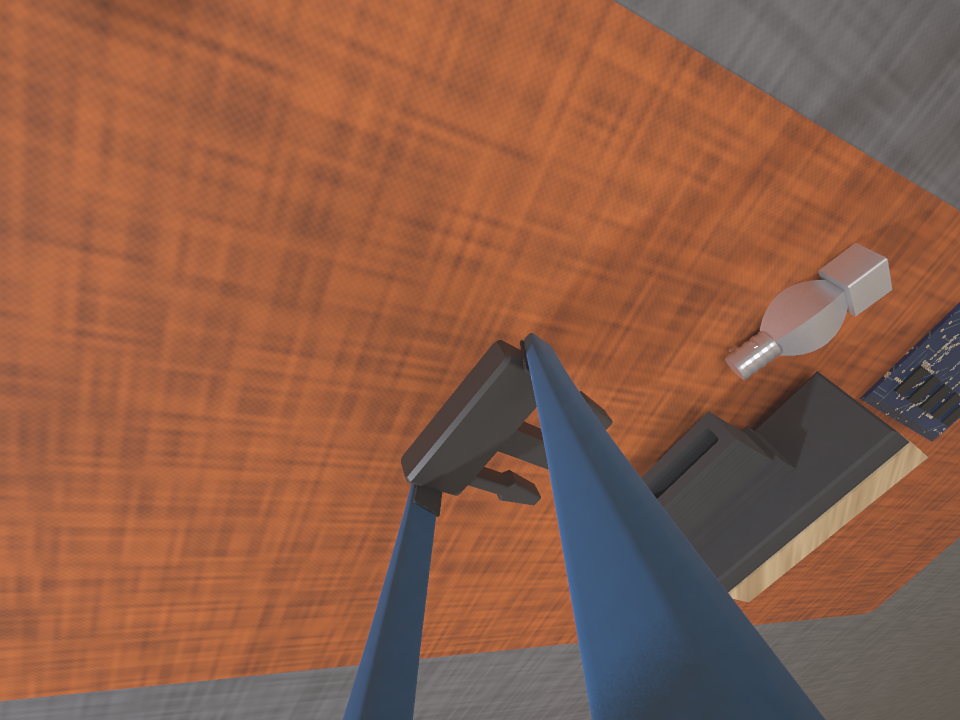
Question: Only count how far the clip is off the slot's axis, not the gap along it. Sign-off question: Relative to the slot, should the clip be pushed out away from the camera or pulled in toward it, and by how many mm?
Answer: Out away from the camera, 3.6 mm
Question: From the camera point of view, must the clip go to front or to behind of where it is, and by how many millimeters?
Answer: To behind, 3.6 mm
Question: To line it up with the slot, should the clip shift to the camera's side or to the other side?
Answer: the other side
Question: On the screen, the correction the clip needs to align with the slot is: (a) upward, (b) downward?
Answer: (a) upward
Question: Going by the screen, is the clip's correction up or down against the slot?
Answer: The correction is up on the screen.
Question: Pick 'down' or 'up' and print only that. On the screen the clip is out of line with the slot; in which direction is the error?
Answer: down
